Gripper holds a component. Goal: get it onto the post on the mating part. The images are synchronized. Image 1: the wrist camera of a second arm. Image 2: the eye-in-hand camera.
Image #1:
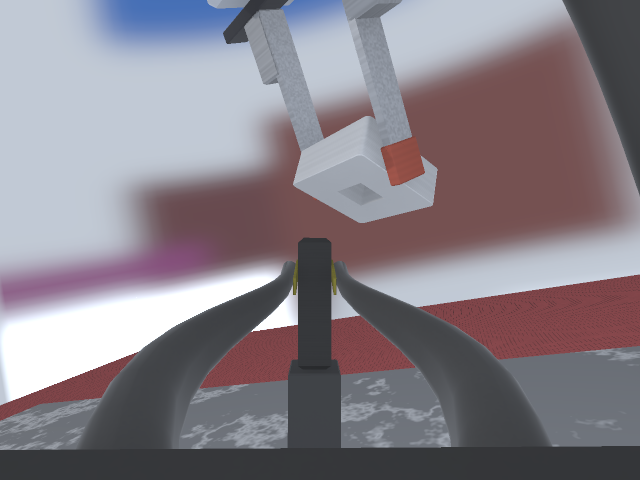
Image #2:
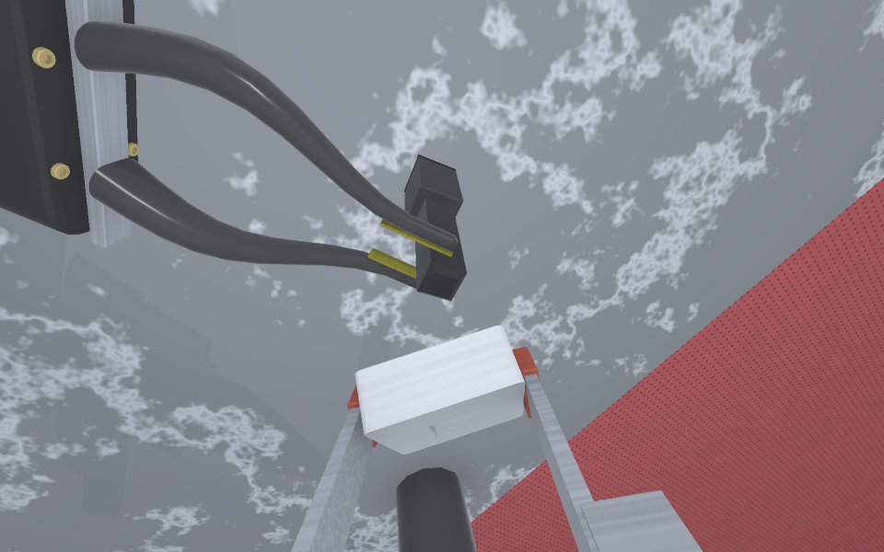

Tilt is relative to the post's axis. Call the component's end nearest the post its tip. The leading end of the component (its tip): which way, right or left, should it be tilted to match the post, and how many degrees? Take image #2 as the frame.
Right, 10.0°

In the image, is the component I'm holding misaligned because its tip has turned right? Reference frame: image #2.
No

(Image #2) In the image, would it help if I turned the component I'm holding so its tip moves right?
Yes

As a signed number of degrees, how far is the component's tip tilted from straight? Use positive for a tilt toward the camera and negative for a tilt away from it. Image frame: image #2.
+19.6°

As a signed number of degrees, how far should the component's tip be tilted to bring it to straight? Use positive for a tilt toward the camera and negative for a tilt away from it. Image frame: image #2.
-19.6°

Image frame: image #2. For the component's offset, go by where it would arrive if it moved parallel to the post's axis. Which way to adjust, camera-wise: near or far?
Near.

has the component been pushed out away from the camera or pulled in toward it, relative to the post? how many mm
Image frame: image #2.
pushed out away from the camera, 20 mm

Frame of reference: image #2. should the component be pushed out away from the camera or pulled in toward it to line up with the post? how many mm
pulled in toward the camera, 20 mm

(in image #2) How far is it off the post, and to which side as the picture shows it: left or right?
3 mm to the left

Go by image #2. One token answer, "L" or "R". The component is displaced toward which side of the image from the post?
L

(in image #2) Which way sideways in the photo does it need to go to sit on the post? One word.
right
